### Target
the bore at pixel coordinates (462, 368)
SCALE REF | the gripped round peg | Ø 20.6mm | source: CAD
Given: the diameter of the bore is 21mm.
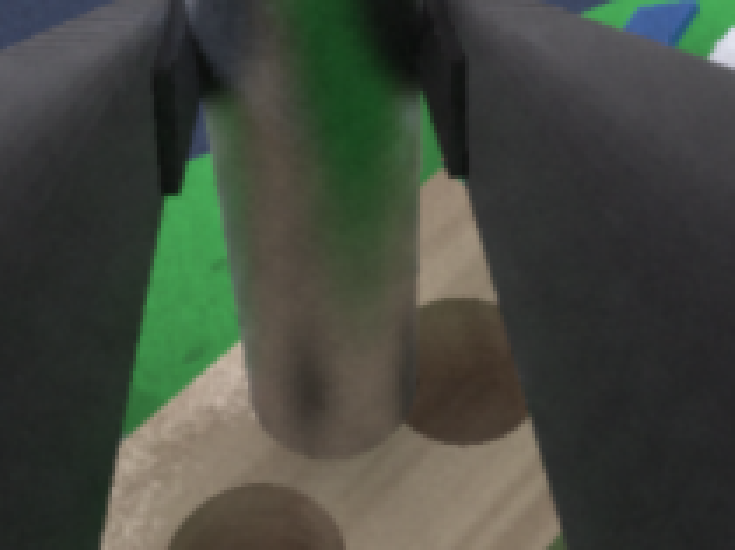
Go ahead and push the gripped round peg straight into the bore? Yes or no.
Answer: No. Move the gripped round peg 16 mm right and 3 mm farther from the camera. Then guide it straight in.

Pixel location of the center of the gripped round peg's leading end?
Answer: (333,381)

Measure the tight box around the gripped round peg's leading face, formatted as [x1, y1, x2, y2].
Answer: [249, 309, 416, 459]

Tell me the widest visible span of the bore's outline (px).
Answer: 166

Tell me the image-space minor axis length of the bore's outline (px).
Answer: 148

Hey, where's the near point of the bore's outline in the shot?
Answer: (463,445)

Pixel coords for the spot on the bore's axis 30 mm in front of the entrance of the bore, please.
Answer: (475,230)

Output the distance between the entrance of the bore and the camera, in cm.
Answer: 18.3 cm

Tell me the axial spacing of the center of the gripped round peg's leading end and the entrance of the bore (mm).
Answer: 2

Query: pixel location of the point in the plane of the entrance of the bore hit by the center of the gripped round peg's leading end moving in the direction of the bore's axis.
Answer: (333,388)
